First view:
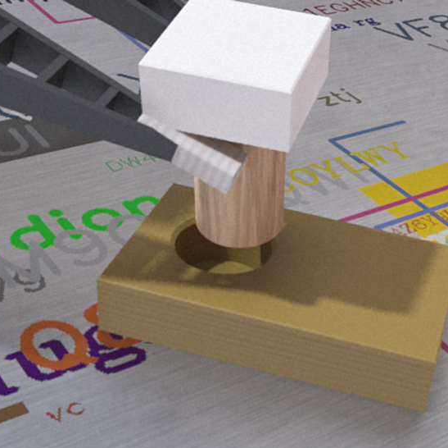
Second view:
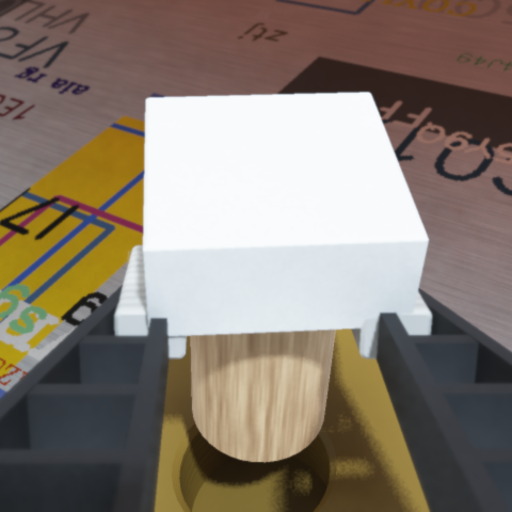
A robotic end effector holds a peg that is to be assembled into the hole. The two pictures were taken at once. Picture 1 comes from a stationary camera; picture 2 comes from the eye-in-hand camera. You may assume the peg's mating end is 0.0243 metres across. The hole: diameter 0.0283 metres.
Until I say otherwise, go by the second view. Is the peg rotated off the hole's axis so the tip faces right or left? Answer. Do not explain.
Left

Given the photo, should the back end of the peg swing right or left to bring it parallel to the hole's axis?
Left

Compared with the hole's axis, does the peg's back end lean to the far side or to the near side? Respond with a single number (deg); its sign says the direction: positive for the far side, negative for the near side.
-1.4

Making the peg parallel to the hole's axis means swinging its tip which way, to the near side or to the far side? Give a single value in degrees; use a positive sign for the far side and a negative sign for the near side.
-1.4

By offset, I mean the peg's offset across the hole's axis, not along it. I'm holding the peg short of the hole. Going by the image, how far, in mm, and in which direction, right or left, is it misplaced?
2.7 mm, right

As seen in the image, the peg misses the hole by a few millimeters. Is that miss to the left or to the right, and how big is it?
To the right, 2.7 mm

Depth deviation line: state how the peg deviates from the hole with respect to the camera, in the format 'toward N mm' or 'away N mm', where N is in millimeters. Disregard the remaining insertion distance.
away 4.9 mm

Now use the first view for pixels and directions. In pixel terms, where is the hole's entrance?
[224, 242]

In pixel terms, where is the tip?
[239, 219]

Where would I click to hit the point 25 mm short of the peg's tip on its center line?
[239, 144]

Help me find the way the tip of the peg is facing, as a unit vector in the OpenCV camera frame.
[-0.05, 0.72, 0.69]

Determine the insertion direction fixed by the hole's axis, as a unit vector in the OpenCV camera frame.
[-0.10, 0.80, 0.60]

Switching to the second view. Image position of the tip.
[258, 404]

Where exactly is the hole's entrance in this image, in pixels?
[253, 464]

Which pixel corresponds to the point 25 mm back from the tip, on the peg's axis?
[263, 308]

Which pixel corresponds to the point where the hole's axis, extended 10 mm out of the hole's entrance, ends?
[247, 431]

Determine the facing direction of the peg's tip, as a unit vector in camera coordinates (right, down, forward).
[-0.01, 0.79, 0.61]

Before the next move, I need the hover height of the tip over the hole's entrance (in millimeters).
10.7

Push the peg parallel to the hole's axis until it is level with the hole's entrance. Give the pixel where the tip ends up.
[263, 440]

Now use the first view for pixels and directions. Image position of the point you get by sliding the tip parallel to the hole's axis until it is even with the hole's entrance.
[237, 250]
